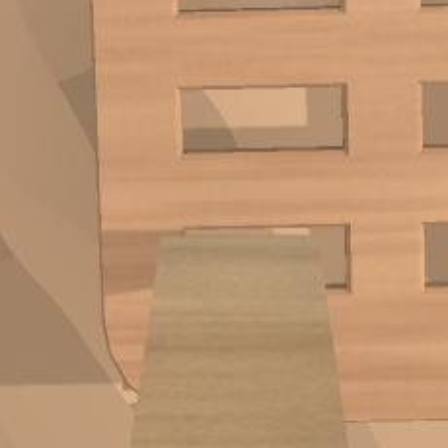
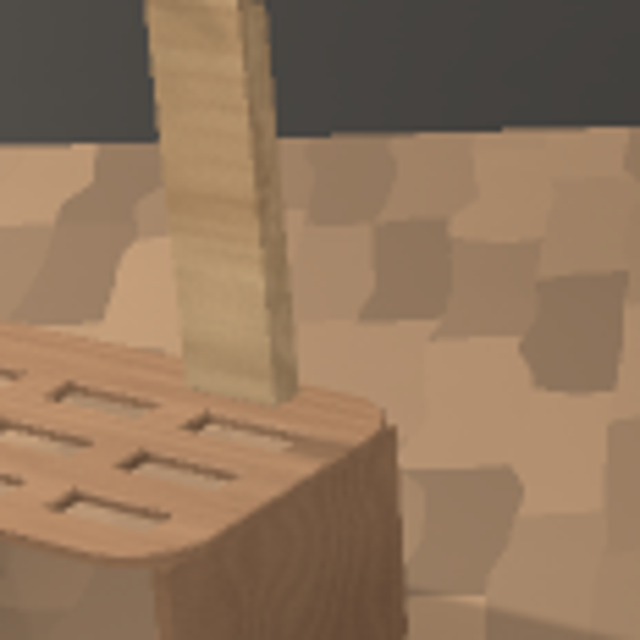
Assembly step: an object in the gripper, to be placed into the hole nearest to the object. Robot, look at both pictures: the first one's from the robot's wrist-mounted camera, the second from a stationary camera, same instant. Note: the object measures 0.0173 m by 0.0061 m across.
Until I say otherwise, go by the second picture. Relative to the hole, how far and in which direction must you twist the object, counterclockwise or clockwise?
Twist it 2° counterclockwise.
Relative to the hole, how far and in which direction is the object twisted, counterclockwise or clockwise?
It's twisted 2° clockwise.
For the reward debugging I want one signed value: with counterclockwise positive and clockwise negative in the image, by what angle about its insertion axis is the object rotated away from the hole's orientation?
-2°
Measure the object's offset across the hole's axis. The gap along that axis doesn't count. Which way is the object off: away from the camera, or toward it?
toward
